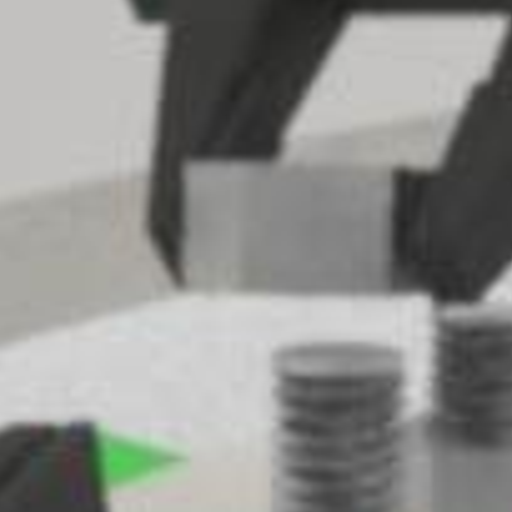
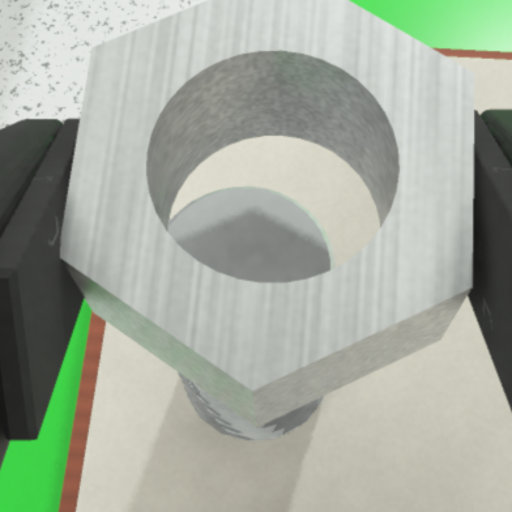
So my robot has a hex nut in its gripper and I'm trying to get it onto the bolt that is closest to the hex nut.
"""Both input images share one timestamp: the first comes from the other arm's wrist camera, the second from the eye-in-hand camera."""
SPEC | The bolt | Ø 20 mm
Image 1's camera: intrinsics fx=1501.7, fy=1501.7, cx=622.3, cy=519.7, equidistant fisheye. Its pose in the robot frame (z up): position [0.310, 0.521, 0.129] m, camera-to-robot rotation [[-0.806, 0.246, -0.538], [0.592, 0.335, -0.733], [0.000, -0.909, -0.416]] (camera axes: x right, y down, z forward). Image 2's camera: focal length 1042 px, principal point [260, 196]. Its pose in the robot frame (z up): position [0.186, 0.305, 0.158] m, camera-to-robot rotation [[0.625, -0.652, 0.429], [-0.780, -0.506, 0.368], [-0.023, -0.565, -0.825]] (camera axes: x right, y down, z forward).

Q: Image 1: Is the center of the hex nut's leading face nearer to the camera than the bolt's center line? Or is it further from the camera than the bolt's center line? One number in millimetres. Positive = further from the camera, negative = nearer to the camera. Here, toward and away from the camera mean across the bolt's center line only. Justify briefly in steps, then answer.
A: Image 1: leading end at [316, 289], bolt at [339, 352]
Image 2: leading end at [273, 232], bolt at [242, 267]
Let g be the gap along the axis, d the offset away from image 1's camera, and s the offset to the right in image 1
s ≈ -3.2 mm
In image 1 it looks 8.5 mm out along the axis: 0.98 g + 0.18 d = 8.5
In image 2 it looks 2.9 mm out along the axis: 0.38 g - 0.88 d - 0.29 s = 2.9
Solving: g = 8.4 mm, d = 1.4 mm
Final answer: 1.4

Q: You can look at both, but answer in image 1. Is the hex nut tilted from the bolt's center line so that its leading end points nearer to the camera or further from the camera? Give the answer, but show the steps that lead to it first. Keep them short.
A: If it were straight, the hex nut would be seen about 82° from end-on
It's seen about 86° from end-on
Its back end leans 86 - 82 = 4° further from the camera, so its leading end points nearer to the camera
Final answer: nearer

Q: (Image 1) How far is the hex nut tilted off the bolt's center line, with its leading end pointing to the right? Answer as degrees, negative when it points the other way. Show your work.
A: Leading end at [316, 289]
10 mm back along its center line: [319, 216]
If it were straight, that would be at [318, 217]
The difference has a component of 1.2 px to the right
At about 7.32 px/mm, that's 1.2 / 7.32 = 0.2 mm
Its back end leans asin(0.2 / 10) = 1° that way, so its leading end points to the left
Final answer: -1
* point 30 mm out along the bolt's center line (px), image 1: [343, 132]
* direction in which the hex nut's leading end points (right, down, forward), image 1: [-0.05, 0.98, 0.21]
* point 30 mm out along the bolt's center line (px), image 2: [222, 121]
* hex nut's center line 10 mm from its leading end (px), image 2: [273, 193]
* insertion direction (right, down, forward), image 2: [0.04, 0.43, 0.90]
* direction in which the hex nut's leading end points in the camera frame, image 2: [0.02, 0.37, 0.93]
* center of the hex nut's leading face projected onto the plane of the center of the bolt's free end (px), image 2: [275, 265]
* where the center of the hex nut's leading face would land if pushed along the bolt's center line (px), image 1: [316, 350]

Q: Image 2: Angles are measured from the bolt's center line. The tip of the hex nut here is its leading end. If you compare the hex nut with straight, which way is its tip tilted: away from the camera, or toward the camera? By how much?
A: Away from the camera, 4 degrees

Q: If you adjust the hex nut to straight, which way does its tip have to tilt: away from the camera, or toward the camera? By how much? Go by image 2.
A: Toward the camera, 4 degrees
